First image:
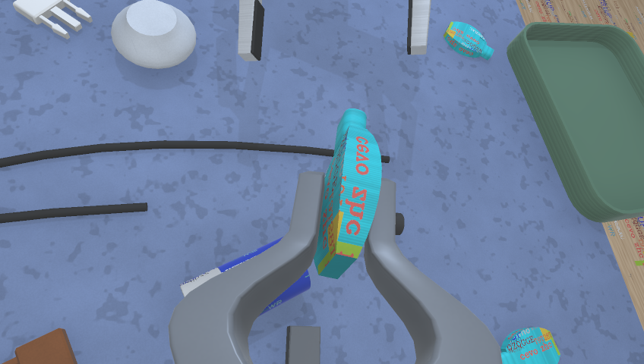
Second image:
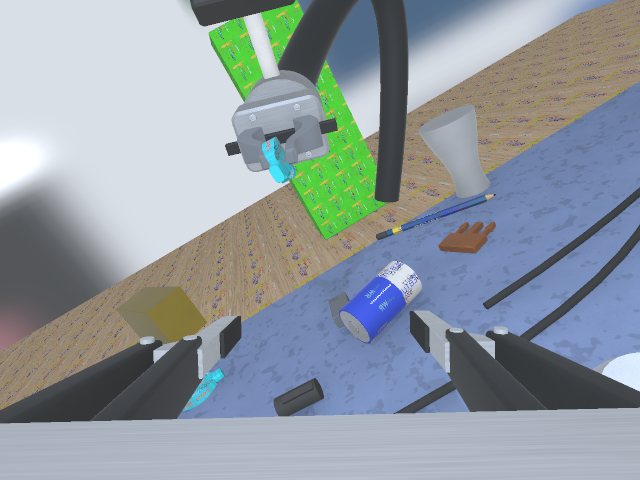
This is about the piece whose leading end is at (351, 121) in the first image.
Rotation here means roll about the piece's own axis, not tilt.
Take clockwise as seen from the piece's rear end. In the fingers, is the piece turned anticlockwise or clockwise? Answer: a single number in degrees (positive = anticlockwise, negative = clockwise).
-15
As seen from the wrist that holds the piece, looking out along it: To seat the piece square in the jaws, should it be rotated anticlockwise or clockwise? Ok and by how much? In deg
Anticlockwise, 15°
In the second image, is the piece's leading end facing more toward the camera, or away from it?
Toward
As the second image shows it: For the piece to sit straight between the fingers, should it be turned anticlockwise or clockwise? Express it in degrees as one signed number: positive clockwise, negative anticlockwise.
15
